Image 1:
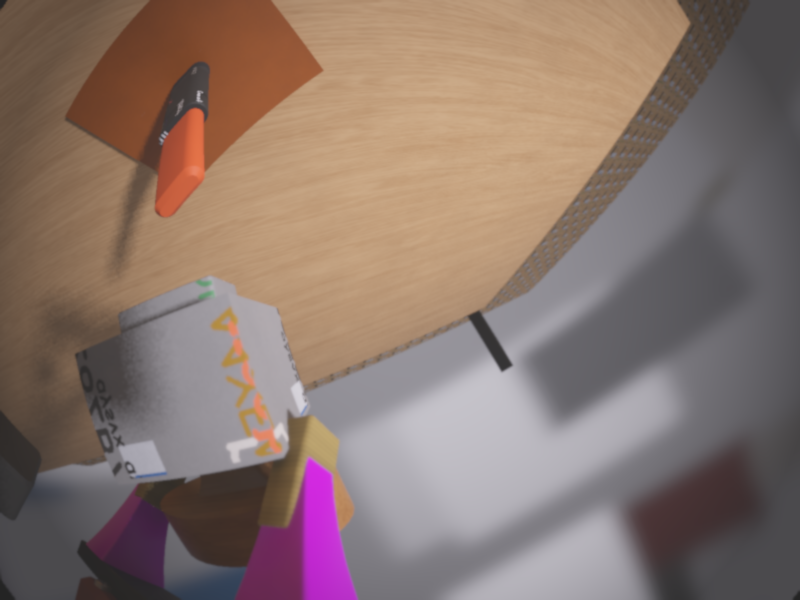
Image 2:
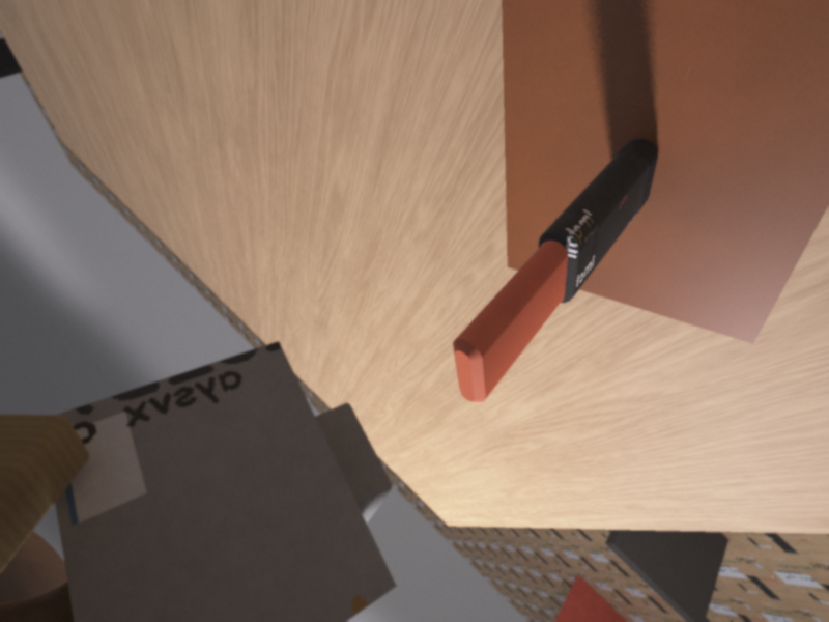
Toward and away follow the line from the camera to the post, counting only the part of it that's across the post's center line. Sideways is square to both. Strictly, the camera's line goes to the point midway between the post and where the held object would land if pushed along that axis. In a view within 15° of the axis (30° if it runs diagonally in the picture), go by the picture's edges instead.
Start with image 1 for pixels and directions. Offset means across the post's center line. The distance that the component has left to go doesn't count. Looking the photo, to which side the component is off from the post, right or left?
Left
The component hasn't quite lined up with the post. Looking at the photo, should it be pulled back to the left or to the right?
It should be pulled back to the right.
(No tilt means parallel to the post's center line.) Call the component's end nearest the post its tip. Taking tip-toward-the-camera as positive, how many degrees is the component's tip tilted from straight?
21 degrees
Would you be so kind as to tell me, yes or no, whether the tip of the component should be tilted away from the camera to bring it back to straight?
Yes
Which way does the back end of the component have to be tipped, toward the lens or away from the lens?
Toward the lens
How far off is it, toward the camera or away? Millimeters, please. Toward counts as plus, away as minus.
-6.3 mm
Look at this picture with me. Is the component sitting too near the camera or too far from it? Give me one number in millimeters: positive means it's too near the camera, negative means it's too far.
-6.3 mm
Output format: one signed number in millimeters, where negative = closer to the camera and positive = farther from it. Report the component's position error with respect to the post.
6.3
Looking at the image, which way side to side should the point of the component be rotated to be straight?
Right
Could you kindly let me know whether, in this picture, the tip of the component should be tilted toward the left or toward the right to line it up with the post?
The tip should be tilted toward the right.
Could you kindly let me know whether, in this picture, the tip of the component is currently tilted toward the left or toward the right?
The tip is tilted toward the left.
